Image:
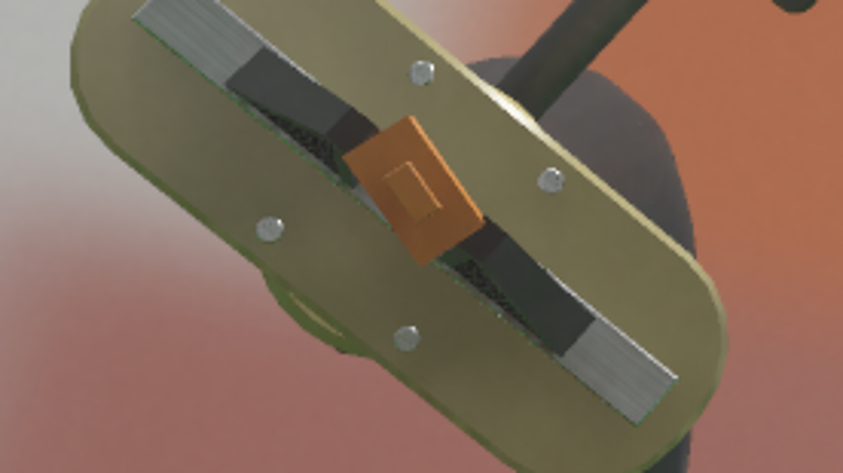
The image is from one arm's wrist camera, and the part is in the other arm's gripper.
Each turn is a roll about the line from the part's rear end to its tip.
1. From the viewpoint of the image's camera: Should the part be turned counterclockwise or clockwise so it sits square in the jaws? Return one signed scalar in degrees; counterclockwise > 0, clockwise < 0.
15
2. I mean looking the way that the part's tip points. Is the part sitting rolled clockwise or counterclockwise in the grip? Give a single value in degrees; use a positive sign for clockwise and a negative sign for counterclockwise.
-15
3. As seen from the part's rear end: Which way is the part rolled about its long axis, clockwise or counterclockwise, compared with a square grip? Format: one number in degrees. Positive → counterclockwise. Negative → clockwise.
15
